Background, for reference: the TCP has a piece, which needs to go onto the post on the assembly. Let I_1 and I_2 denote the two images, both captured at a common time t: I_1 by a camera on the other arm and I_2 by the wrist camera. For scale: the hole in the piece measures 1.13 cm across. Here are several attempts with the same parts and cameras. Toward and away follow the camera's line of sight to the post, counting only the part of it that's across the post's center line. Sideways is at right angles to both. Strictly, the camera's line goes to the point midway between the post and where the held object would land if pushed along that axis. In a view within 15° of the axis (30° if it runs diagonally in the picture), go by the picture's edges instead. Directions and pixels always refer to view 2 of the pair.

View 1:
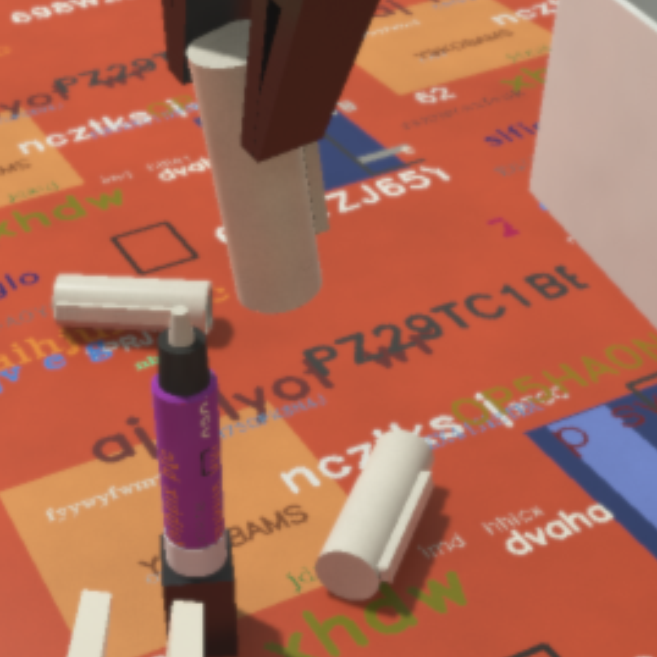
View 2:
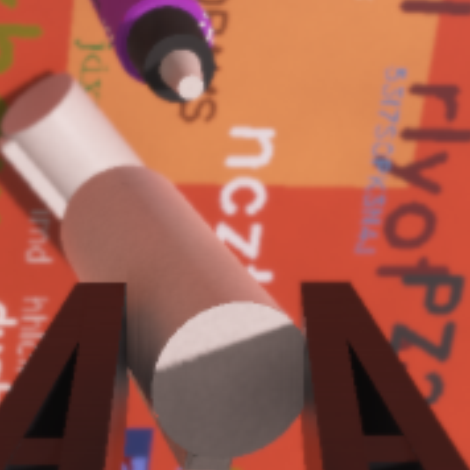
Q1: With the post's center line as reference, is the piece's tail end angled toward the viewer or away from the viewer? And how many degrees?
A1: toward, 6 deg
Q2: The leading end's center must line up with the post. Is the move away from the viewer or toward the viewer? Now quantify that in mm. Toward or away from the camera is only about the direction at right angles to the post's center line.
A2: toward, 11.1 mm

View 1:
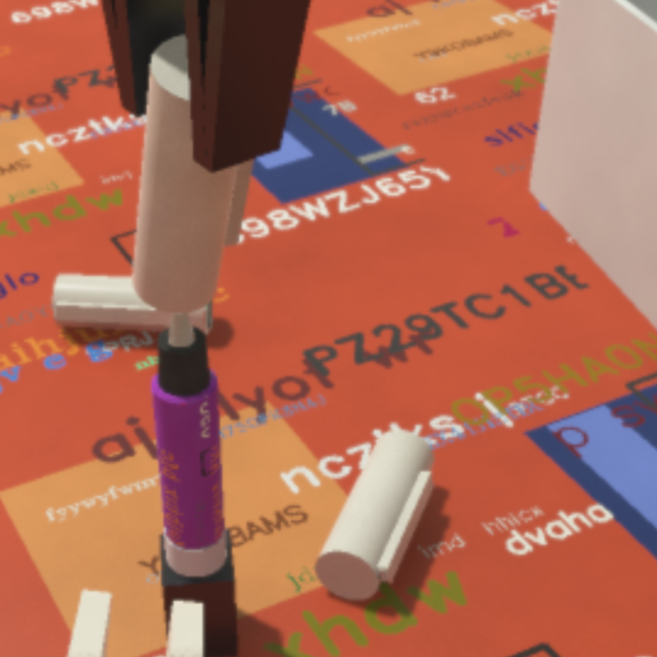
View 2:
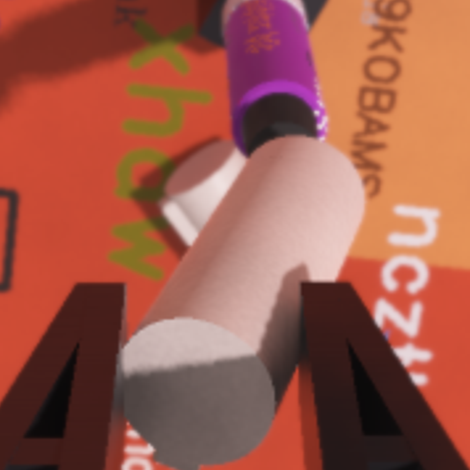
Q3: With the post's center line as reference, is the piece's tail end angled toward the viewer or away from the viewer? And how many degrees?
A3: toward, 3 deg
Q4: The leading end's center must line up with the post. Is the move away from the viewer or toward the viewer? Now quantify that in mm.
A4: toward, 0.5 mm

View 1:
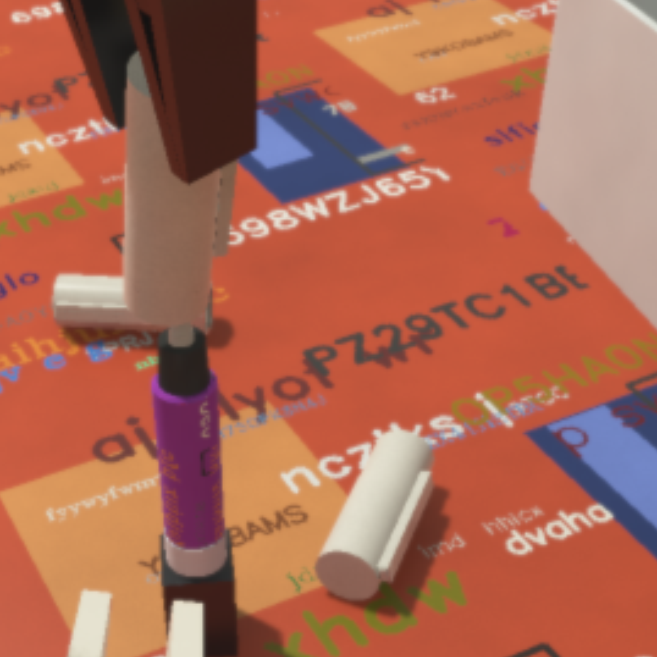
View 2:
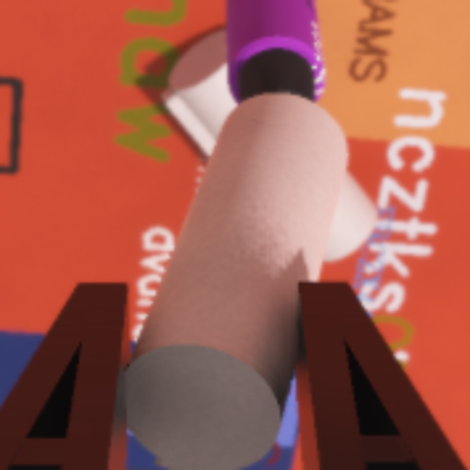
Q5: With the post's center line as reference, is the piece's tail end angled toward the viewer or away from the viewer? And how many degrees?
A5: toward, 1 deg
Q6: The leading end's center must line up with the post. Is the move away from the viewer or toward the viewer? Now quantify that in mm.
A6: away, 2.5 mm

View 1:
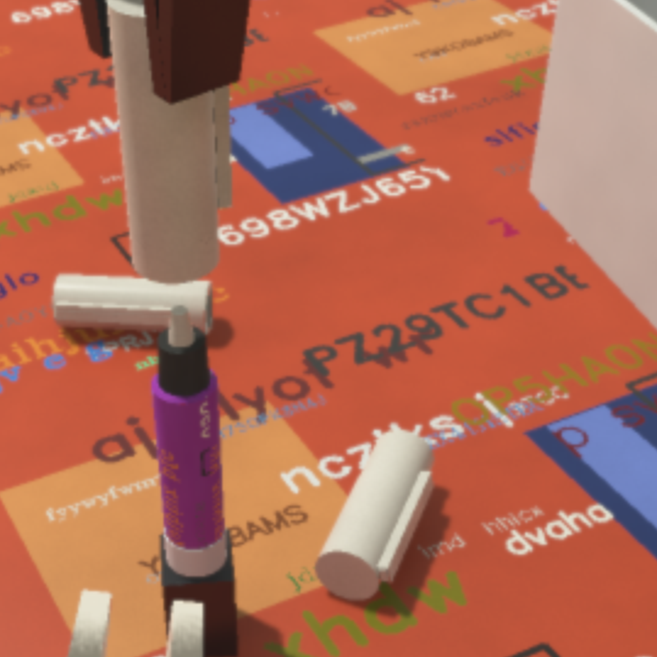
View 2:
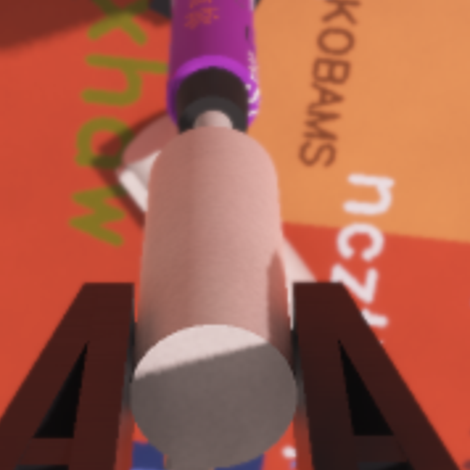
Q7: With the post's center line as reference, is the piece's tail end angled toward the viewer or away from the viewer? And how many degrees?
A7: 0 deg
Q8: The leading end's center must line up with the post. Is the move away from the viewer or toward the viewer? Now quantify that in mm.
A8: 0.0 mm

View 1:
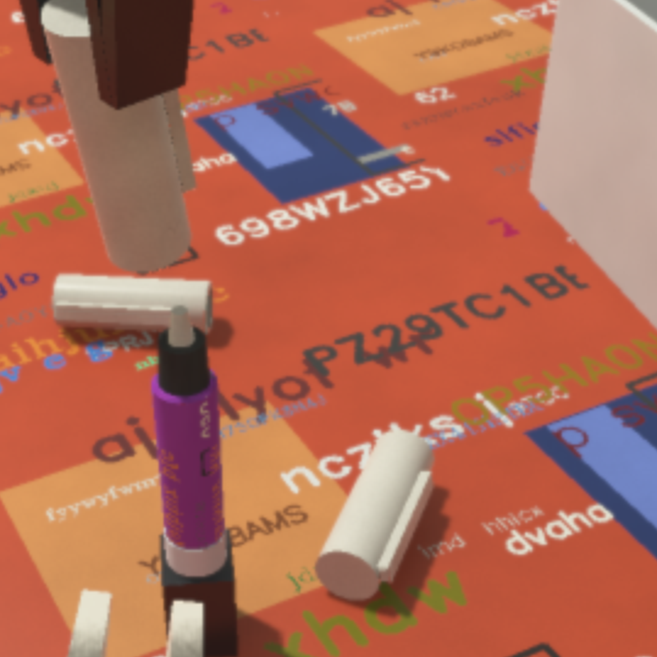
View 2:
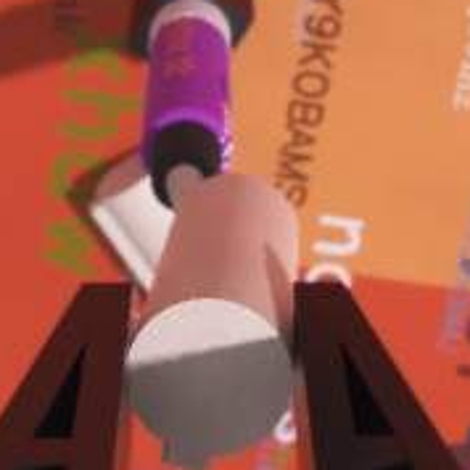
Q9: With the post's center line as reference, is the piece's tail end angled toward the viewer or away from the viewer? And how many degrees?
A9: toward, 10 deg
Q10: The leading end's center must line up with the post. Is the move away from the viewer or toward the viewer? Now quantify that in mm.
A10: away, 1.5 mm

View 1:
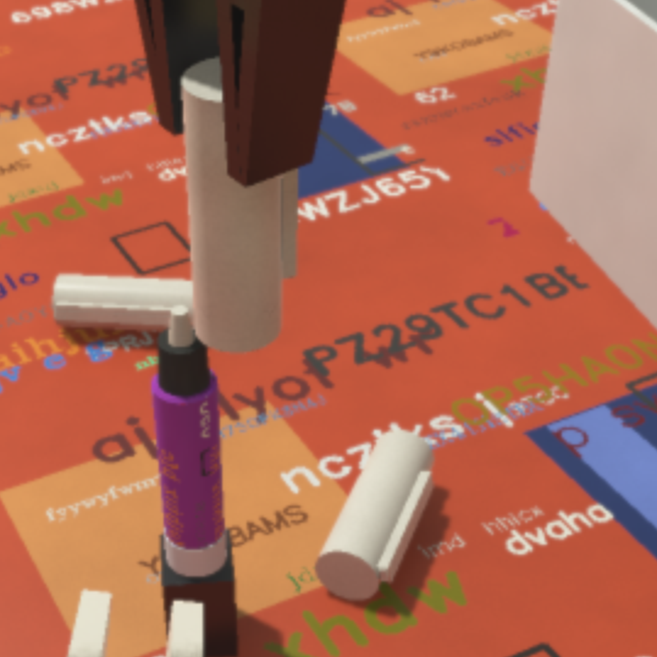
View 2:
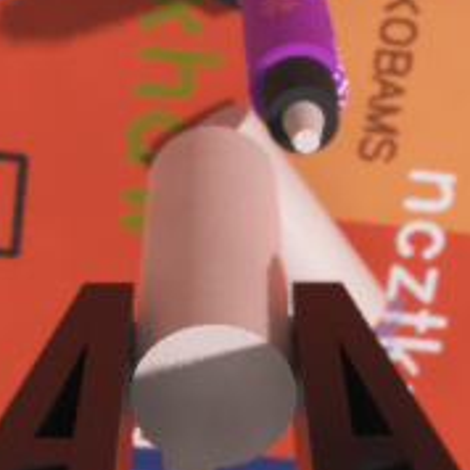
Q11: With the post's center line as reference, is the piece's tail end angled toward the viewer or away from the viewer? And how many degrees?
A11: 0 deg
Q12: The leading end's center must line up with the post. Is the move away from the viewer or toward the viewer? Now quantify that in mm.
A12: toward, 4.2 mm
